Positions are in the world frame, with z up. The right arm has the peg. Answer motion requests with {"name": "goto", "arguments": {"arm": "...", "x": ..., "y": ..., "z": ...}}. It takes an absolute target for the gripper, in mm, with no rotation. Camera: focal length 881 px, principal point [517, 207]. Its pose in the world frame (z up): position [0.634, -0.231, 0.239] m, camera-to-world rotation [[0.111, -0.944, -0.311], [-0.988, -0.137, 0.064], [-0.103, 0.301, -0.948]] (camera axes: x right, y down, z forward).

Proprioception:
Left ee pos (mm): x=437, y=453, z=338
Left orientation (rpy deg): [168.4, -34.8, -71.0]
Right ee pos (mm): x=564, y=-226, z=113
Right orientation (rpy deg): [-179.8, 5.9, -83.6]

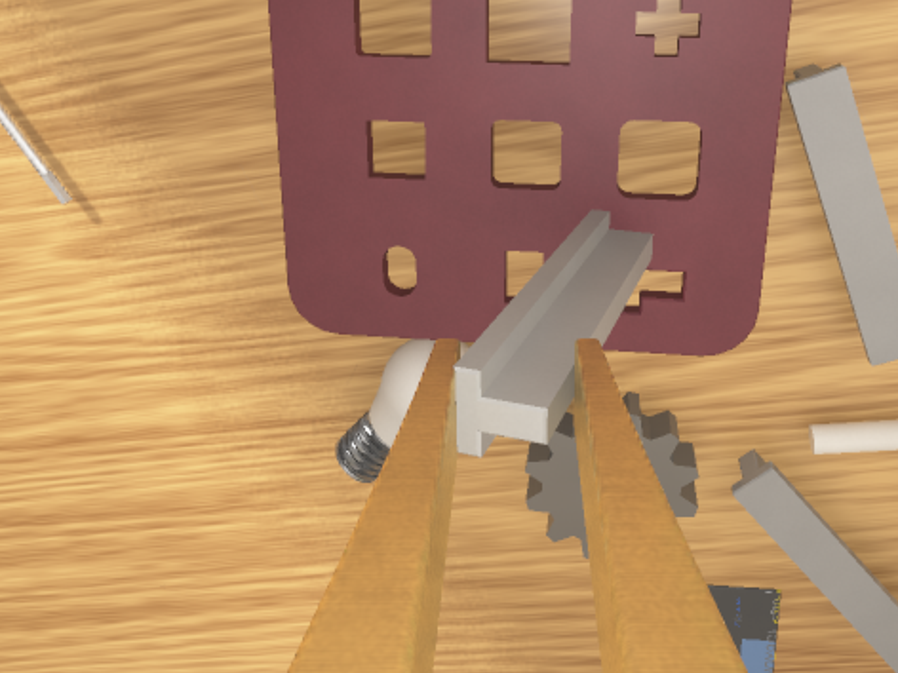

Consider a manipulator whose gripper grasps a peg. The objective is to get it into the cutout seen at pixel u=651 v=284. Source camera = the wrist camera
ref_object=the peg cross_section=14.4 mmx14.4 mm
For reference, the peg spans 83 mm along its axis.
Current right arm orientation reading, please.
[-179.8, 5.9, -83.6]

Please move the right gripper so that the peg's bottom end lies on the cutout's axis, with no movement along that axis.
{"name": "goto", "arguments": {"arm": "right", "x": 551, "y": -235, "z": 113}}
